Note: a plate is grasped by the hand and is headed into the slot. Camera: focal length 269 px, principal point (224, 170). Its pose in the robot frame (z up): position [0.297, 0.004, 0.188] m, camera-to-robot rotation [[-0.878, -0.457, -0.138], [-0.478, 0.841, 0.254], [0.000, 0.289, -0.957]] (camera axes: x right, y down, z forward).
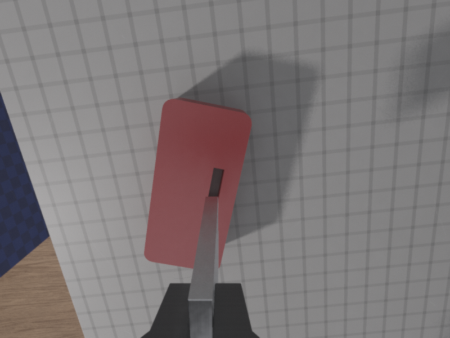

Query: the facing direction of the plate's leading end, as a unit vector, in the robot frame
[0.00, 0.00, -1.00]
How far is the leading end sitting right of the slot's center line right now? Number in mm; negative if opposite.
1.3
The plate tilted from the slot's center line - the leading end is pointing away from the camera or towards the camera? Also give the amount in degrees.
0.0 degrees
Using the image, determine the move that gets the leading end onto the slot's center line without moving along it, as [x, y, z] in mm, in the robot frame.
[1.4, 0.1, 0.0]
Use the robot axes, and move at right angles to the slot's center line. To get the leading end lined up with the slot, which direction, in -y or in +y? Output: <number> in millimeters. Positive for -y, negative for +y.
-0.1
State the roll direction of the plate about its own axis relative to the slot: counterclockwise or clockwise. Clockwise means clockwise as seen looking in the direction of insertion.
Counterclockwise
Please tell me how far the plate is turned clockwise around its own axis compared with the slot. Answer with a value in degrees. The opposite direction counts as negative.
-11.1
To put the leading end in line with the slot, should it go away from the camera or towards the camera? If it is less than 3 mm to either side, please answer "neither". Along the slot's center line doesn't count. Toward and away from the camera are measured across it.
neither
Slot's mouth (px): (213, 197)
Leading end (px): (212, 232)
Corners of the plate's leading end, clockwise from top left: (205, 196), (218, 196), (218, 265), (207, 265)
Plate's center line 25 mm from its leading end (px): (210, 259)
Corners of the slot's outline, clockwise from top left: (213, 167), (224, 169), (213, 225), (202, 223)
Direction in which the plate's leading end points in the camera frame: [0.00, -0.29, 0.96]
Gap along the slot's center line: 51.3 mm
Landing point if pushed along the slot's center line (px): (215, 198)
